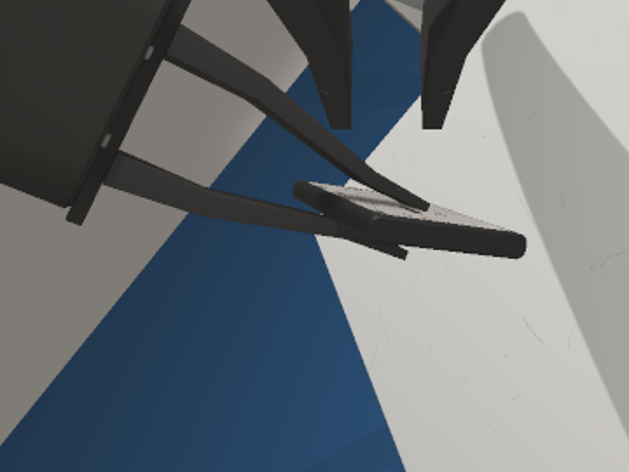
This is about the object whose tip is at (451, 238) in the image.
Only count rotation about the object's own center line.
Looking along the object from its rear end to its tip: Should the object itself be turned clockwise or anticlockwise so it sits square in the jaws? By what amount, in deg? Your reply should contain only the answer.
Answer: anticlockwise, 16°

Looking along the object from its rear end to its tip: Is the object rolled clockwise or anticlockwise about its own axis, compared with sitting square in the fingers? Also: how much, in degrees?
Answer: clockwise, 16°
